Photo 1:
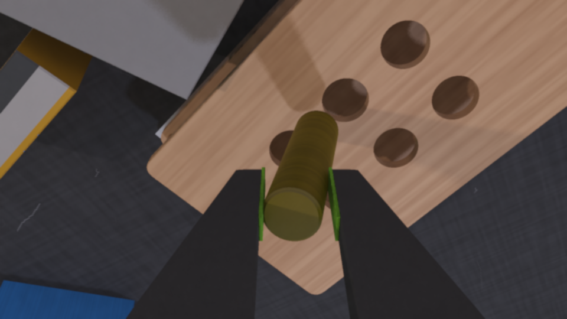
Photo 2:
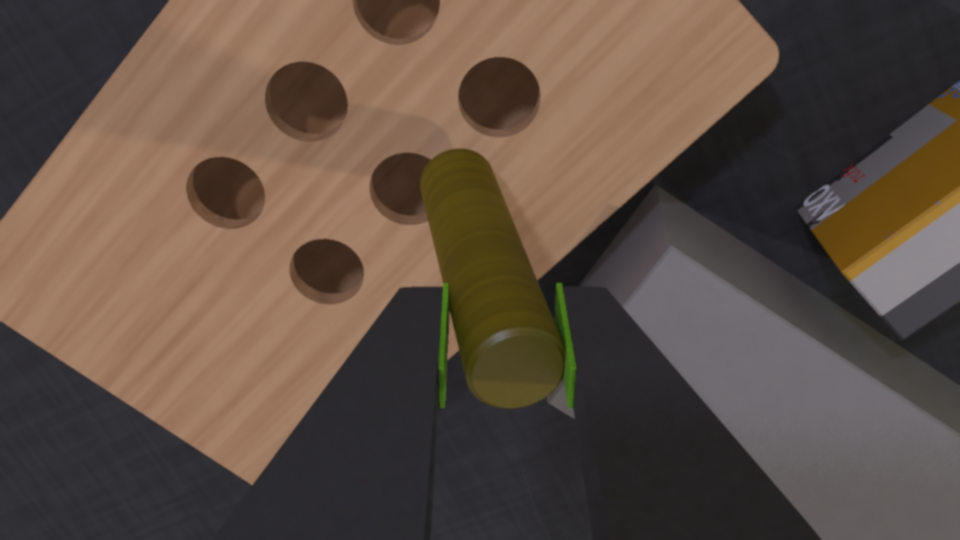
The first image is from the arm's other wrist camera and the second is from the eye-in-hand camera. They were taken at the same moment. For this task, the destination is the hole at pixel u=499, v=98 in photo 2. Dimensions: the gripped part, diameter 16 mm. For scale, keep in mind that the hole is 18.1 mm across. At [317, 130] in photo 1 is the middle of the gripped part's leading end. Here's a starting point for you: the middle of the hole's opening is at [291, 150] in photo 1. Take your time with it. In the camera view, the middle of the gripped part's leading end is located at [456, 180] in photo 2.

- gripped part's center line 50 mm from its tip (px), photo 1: [298, 190]
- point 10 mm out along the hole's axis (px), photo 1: [291, 162]
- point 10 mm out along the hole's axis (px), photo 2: [500, 112]
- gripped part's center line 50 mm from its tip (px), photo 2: [500, 316]
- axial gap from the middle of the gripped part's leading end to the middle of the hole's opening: 0.0119 m
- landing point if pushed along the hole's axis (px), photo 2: [457, 160]
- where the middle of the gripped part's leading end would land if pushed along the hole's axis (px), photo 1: [315, 117]

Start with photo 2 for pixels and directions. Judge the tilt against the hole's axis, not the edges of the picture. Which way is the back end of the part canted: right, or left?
It's canted right.

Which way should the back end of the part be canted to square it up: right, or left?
It should be canted left.

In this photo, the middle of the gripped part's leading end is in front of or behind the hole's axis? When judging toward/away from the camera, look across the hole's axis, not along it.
behind

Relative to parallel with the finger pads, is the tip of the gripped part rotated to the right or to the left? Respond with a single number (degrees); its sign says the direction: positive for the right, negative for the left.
-9.5

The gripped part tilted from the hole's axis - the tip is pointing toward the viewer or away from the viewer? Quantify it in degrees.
toward, 4.7 deg

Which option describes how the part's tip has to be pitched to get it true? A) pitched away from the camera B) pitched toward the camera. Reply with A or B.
A

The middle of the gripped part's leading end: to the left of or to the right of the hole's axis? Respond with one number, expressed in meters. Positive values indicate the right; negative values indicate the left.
-0.0093

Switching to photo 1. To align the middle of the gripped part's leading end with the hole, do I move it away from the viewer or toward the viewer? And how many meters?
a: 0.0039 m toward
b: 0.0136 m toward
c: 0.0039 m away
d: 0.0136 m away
d

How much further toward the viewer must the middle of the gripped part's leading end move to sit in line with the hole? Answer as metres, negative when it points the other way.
-0.0136

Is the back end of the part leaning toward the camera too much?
Yes

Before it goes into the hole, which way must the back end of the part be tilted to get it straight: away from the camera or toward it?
The back end must be tilted 5.6° away from the camera.

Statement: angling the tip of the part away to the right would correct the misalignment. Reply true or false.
false
